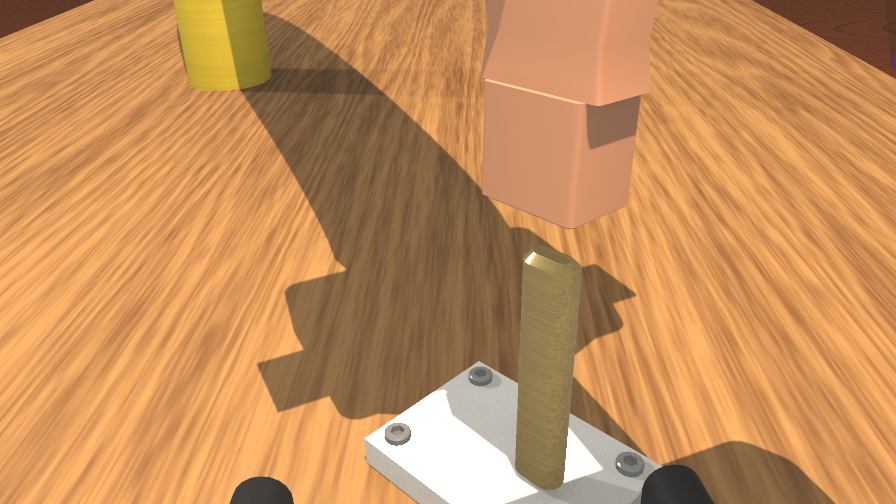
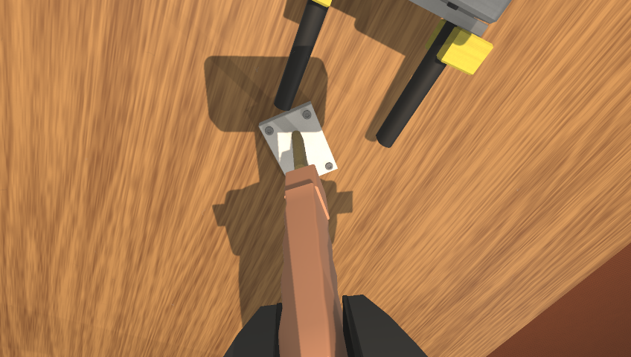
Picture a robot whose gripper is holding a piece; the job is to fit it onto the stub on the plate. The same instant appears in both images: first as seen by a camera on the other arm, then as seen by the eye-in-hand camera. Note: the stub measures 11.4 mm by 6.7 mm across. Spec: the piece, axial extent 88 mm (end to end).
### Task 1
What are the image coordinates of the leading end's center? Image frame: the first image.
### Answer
(553, 199)
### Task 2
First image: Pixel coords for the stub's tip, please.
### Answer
(552, 254)
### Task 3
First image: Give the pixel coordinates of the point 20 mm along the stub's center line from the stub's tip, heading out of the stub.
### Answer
(559, 148)
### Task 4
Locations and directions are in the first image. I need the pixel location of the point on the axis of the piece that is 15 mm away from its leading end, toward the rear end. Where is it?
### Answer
(559, 112)
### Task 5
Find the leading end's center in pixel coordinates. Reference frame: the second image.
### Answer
(306, 184)
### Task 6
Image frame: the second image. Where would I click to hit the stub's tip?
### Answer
(302, 174)
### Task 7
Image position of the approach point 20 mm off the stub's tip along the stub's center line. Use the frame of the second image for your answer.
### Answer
(304, 194)
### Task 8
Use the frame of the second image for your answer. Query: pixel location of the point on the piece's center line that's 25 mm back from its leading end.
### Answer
(308, 215)
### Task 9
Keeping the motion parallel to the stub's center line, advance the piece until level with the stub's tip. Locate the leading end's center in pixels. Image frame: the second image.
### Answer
(304, 173)
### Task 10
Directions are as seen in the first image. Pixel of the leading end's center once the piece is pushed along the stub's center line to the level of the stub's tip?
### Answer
(549, 258)
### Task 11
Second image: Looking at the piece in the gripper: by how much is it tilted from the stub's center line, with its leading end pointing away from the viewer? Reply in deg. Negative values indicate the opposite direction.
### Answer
-2
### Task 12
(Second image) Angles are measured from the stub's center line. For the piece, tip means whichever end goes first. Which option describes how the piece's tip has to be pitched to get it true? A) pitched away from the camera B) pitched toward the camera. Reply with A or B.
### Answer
A
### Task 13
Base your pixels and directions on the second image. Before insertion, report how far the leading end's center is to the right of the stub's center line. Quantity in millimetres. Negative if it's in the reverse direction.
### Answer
1
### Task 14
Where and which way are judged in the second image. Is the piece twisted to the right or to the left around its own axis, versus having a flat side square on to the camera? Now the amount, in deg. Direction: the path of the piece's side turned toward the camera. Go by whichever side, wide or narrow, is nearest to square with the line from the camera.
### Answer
15 degrees left
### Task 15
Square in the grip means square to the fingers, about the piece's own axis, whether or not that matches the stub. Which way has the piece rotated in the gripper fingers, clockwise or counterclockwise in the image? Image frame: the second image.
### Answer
Counterclockwise
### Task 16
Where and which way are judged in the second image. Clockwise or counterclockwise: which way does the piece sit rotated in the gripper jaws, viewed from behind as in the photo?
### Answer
Counterclockwise
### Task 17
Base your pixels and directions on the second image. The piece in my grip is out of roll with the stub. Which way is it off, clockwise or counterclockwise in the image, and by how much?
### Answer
Clockwise, by 4°.
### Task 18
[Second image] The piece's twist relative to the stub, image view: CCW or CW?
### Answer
CW
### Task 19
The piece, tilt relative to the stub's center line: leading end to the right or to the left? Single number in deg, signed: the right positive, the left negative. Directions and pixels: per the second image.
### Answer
2
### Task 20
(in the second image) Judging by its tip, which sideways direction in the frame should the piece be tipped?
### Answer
Left
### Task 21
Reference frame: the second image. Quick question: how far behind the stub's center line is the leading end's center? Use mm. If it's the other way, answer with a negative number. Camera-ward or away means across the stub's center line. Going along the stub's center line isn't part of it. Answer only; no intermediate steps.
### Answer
-1
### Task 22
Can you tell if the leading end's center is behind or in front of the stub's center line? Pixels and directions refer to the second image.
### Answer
In front
